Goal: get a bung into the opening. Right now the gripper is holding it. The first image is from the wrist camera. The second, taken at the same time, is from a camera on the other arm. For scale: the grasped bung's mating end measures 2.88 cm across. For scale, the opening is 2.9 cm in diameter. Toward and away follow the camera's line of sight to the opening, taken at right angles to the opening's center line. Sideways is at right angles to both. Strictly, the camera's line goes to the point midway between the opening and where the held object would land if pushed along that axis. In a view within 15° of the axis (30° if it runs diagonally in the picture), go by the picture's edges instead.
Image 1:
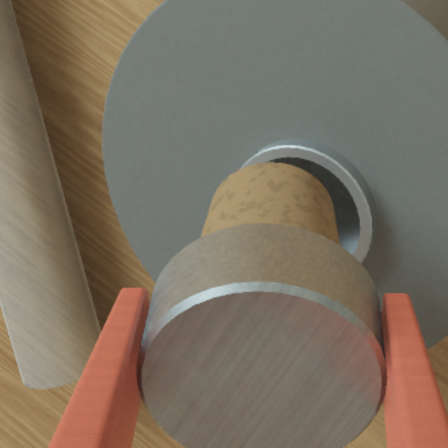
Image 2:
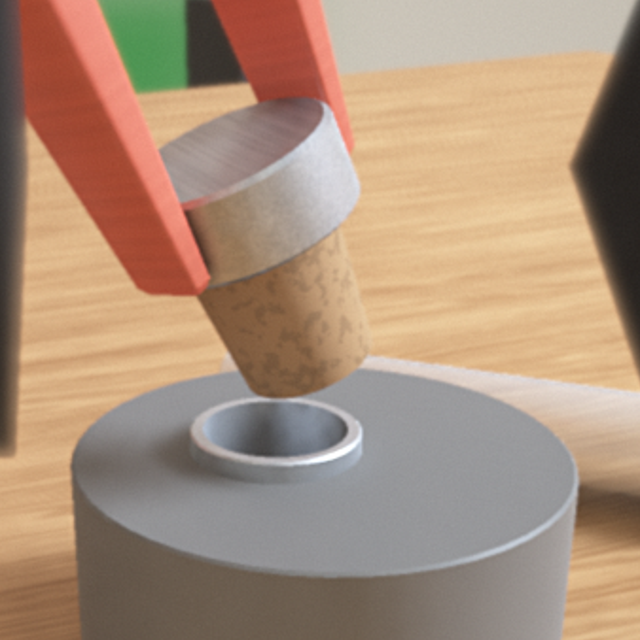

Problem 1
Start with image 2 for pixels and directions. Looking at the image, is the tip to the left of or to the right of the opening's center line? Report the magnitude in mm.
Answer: 6.4 mm right

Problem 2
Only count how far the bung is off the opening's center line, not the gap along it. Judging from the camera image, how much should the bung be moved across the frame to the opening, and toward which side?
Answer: 6.4 mm toward the left

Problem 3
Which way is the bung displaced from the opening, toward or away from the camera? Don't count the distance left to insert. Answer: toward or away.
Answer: toward

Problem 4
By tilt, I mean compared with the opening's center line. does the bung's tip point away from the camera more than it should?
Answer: yes

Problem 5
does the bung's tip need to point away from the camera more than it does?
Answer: no

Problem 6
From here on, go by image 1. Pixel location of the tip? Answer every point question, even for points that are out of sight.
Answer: [272, 214]

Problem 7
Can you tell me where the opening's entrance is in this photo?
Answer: [297, 218]

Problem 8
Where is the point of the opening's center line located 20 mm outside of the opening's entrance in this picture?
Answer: [262, 258]

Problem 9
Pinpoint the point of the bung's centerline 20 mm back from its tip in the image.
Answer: [268, 279]

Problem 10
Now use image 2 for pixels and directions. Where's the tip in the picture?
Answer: [308, 359]

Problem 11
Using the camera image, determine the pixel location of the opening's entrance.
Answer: [275, 427]

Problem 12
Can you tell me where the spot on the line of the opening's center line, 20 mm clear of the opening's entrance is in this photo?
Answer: [275, 333]

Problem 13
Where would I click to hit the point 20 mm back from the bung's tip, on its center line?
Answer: [271, 271]

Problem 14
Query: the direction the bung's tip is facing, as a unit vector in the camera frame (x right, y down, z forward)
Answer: [0.42, 0.80, 0.44]

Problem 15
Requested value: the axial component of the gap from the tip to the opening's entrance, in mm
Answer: 16.6

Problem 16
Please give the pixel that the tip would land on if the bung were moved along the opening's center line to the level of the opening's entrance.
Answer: [307, 439]

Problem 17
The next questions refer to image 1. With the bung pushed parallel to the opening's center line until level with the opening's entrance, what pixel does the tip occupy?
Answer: [300, 184]

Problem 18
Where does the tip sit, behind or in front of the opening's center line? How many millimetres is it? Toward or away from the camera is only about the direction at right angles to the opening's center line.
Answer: 7.0 mm in front
